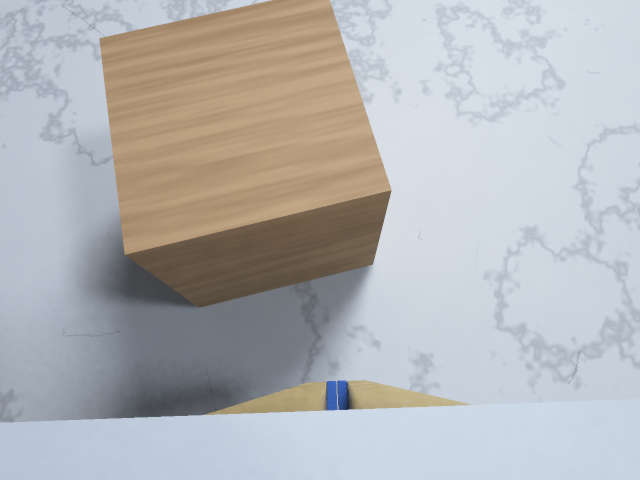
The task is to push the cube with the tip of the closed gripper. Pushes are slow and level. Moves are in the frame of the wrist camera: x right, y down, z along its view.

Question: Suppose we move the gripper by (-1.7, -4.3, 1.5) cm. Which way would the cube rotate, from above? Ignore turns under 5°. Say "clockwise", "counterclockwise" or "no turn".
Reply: no turn

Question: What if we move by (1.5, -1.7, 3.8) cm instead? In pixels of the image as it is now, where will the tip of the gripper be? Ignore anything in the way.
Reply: (386, 291)

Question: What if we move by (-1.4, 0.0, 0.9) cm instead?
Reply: (271, 384)

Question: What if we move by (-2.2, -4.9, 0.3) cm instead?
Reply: (227, 153)

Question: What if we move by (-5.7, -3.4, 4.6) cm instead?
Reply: (138, 230)
